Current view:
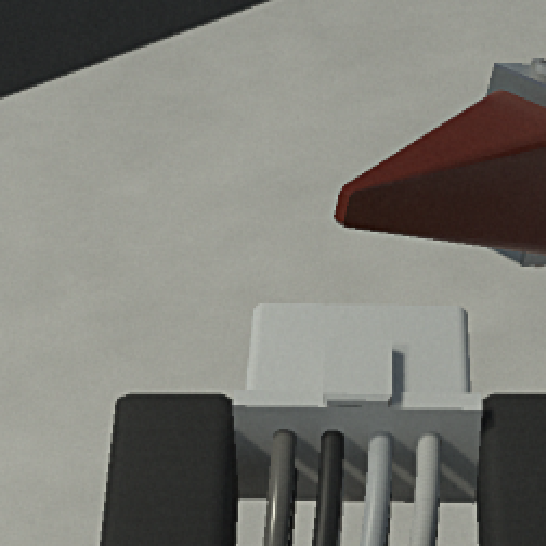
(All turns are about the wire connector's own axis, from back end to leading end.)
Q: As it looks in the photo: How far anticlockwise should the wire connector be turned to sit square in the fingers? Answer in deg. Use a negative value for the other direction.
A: 0

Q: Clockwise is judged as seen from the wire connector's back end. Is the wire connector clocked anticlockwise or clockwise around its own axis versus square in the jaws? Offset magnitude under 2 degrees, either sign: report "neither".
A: neither
